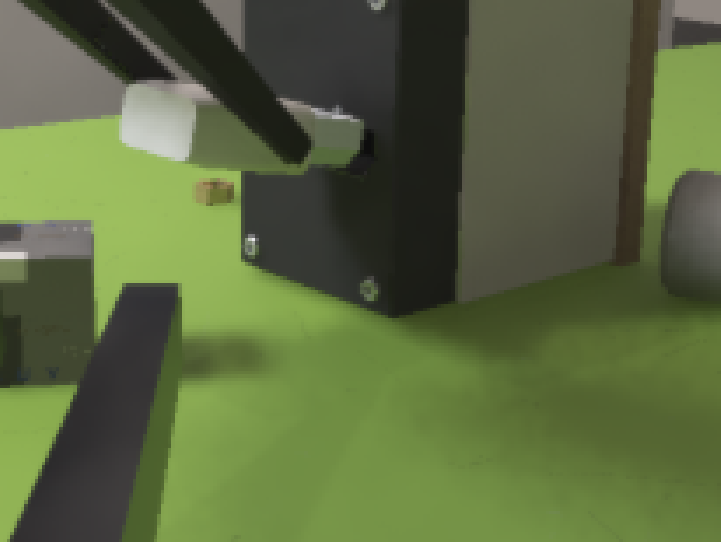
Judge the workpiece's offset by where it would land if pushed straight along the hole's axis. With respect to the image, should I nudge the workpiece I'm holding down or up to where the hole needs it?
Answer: down
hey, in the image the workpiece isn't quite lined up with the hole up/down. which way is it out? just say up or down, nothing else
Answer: up
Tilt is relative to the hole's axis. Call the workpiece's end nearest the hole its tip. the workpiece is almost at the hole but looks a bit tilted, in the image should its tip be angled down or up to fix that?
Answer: its tip should be angled up.
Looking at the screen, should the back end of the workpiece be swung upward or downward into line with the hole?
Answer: downward
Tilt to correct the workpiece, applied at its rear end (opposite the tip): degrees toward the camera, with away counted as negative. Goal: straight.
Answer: -4°
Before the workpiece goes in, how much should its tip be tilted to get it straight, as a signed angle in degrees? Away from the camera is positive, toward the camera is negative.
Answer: -4°
